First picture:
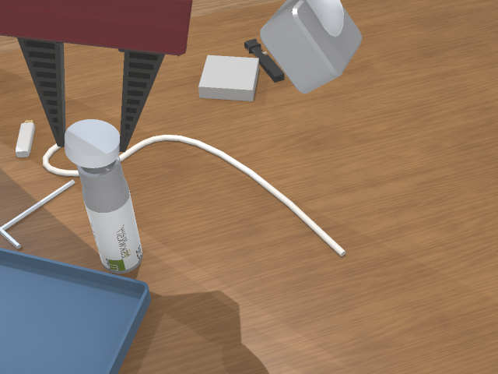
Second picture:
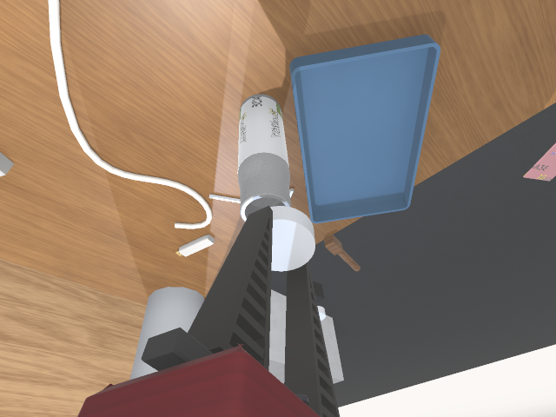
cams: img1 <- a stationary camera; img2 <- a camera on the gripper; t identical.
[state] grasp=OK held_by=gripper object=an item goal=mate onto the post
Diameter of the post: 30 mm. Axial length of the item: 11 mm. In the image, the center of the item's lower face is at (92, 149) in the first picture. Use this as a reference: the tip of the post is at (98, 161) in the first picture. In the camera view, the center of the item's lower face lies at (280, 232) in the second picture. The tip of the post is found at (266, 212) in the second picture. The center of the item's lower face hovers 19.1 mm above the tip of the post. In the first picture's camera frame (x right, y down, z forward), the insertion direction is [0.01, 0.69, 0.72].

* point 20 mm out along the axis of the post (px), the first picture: (92, 140)
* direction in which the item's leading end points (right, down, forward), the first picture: [-0.18, 0.68, 0.71]
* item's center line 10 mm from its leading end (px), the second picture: (280, 245)
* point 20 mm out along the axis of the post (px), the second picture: (267, 239)
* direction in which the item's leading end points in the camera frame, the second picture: [0.00, -0.61, 0.79]
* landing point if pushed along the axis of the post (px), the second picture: (278, 206)
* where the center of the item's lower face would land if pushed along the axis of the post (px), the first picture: (97, 169)

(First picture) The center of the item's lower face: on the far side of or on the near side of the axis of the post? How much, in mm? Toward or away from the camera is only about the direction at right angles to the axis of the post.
near side, 8.1 mm

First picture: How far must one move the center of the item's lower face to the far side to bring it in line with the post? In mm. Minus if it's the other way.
8.1

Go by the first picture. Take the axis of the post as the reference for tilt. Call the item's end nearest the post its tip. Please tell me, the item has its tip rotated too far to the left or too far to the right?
Too far to the left.

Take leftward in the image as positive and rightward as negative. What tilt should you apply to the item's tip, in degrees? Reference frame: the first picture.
-11°

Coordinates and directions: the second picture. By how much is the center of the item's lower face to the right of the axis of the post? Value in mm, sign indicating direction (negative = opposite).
7.2

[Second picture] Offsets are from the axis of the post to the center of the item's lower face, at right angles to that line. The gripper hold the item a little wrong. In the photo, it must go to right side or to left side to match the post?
Left side
